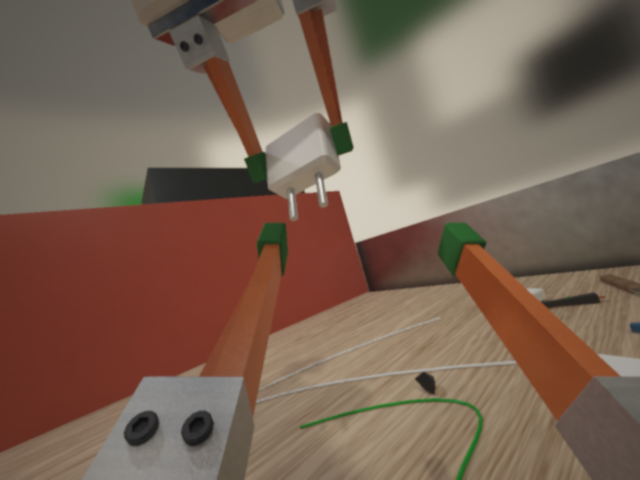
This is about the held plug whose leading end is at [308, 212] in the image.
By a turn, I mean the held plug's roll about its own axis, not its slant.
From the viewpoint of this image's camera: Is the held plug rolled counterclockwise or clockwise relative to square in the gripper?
counterclockwise

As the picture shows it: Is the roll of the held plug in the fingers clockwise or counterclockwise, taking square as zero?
counterclockwise
